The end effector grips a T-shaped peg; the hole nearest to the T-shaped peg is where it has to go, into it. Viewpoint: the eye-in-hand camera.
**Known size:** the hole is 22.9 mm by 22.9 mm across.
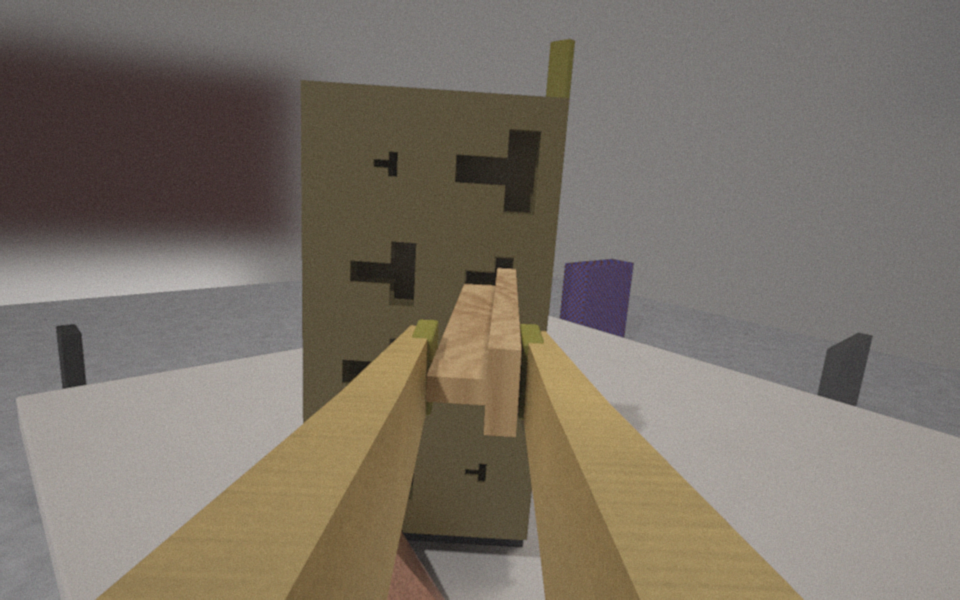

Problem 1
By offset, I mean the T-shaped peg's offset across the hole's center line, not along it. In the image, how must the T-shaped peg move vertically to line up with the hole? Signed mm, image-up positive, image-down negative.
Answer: -0.9 mm
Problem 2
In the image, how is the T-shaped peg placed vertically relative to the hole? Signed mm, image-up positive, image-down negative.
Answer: +0.9 mm
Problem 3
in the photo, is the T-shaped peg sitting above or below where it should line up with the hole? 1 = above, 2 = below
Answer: 1
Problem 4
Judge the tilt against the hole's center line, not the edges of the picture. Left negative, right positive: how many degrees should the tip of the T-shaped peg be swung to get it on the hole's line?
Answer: -2°
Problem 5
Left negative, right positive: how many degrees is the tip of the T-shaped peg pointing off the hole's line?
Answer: 2°
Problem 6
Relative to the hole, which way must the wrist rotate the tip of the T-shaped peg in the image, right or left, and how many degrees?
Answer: Left, 2 degrees
